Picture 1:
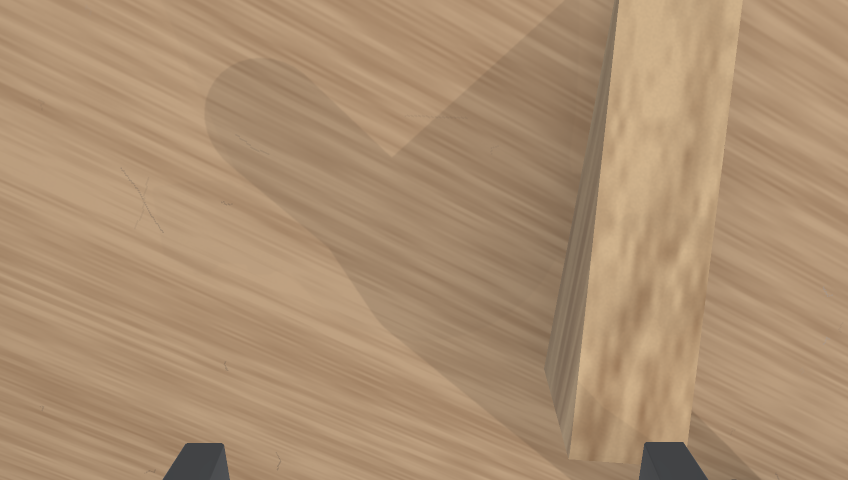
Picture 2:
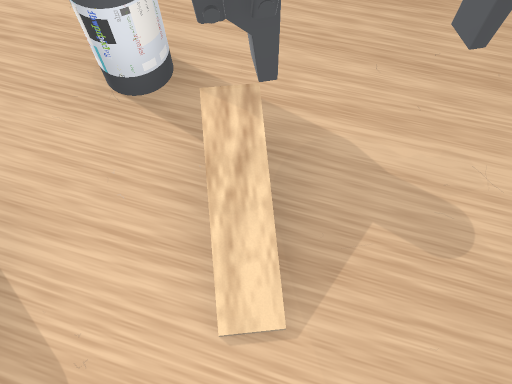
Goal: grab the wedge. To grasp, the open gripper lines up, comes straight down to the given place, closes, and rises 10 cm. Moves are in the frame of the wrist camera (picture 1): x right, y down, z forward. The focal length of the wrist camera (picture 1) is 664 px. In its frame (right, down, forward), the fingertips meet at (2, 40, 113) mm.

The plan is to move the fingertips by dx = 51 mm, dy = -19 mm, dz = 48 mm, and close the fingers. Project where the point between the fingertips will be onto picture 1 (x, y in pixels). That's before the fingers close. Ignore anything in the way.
(639, 326)

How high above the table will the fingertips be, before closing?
27 mm

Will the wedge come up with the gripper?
Yes.

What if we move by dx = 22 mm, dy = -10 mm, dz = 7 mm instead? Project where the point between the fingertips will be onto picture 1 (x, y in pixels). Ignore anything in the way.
(555, 405)

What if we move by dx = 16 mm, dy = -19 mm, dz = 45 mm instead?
(496, 330)

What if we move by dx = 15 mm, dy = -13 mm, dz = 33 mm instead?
(500, 366)

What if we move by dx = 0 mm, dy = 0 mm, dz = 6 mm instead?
(433, 464)
